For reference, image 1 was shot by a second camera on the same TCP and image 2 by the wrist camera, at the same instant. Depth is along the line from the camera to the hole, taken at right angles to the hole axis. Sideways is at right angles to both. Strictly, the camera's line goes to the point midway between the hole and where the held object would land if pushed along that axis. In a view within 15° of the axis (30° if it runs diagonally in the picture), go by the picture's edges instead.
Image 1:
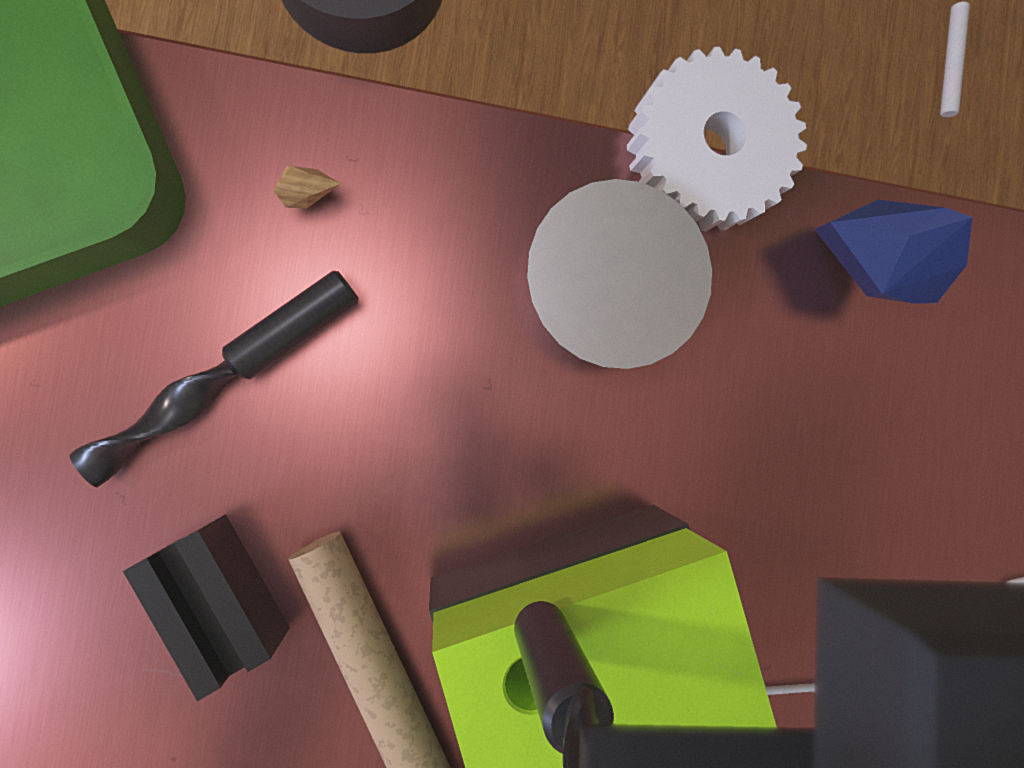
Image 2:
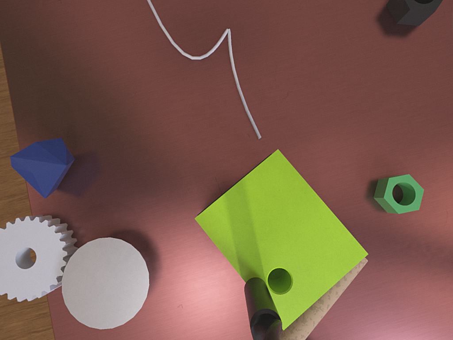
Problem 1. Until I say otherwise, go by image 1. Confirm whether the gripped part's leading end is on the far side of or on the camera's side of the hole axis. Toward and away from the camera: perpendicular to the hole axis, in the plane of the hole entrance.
camera's side
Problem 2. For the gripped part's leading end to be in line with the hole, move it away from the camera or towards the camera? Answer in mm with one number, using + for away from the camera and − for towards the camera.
12.3
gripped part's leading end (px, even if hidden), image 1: (539, 625)
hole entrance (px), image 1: (532, 684)
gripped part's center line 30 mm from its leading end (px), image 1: (565, 688)
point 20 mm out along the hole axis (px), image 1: (547, 732)
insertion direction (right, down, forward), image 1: [-0.13, 0.03, 0.99]
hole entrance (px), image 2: (279, 280)
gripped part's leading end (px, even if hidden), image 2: (255, 288)
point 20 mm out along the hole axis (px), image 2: (288, 294)
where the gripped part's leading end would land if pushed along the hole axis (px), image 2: (255, 288)
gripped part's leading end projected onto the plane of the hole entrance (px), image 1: (539, 625)
